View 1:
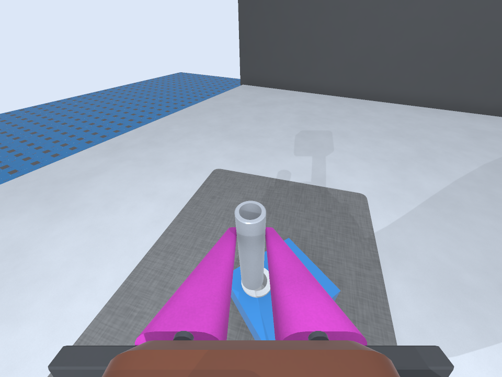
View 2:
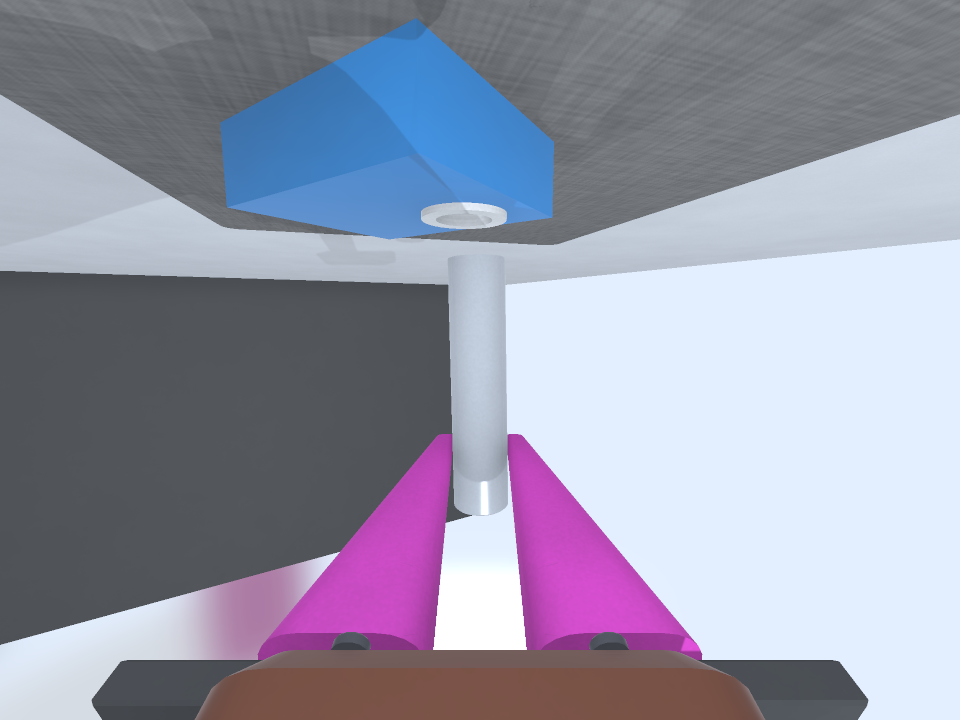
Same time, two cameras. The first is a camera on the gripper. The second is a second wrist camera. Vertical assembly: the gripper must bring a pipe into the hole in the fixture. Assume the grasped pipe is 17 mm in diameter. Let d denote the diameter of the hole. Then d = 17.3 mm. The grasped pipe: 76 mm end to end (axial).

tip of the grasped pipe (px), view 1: (252, 278)
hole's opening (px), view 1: (256, 280)
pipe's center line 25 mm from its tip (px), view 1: (251, 261)
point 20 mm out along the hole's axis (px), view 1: (257, 267)
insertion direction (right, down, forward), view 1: [0.00, 0.78, 0.62]
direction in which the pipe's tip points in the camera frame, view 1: [0.02, 0.76, 0.65]
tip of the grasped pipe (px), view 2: (476, 258)
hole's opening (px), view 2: (464, 220)
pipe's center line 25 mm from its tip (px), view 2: (477, 343)
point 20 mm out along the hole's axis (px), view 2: (464, 286)
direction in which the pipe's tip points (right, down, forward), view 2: [-0.02, -0.99, -0.10]
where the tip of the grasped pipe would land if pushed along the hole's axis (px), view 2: (476, 216)
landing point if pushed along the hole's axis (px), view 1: (252, 286)
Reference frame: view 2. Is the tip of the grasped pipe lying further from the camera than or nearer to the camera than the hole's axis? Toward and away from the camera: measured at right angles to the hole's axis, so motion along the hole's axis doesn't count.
nearer
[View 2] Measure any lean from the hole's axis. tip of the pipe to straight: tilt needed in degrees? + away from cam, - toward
-1.7°
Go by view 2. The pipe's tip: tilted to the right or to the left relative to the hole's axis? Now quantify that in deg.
left, 1.1°
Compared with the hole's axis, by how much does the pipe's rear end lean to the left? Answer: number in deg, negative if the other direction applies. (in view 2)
-1.1
